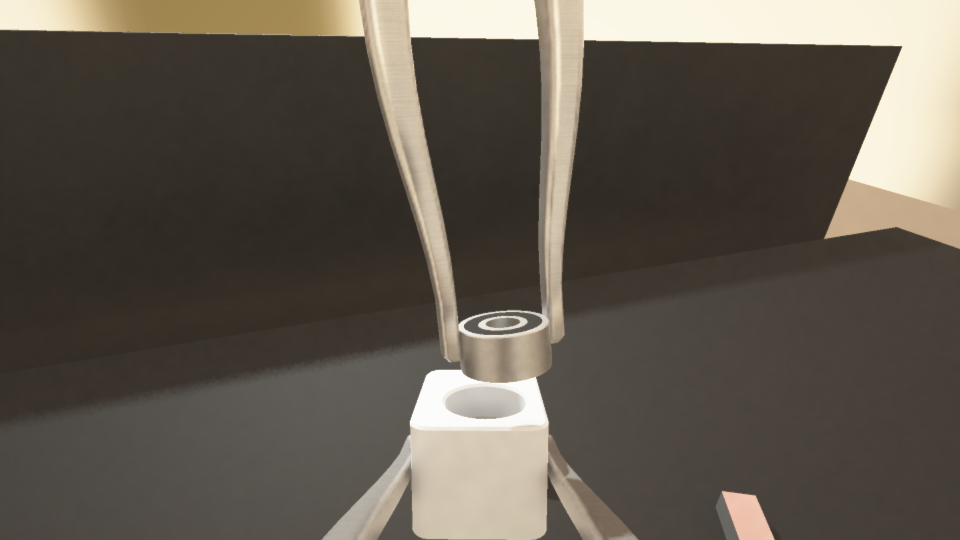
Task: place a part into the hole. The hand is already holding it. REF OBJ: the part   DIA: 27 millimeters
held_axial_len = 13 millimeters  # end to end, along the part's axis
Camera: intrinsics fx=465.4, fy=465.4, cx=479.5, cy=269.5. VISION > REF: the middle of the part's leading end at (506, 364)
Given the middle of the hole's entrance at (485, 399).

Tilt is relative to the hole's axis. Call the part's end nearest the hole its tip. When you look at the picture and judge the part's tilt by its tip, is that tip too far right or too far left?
The tip is too far right.
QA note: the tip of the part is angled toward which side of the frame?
Right
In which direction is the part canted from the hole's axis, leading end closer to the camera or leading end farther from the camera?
farther
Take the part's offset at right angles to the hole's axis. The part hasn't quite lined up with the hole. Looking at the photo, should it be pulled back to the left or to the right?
It should be pulled back to the left.
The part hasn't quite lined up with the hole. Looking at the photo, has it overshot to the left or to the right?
It has overshot to the right.
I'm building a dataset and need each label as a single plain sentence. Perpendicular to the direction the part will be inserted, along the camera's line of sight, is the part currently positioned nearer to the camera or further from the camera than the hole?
It is positioned nearer to the camera.
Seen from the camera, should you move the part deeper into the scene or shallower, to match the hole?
Deeper
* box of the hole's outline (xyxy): [444, 384, 526, 417]
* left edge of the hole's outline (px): (444, 399)
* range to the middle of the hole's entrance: 16.5 cm
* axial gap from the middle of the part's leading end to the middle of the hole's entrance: 19.1 mm
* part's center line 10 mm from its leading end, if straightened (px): (506, 331)
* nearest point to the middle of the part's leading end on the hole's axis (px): (485, 345)
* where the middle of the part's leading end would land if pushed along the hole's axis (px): (505, 425)
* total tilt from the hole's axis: 5.3°
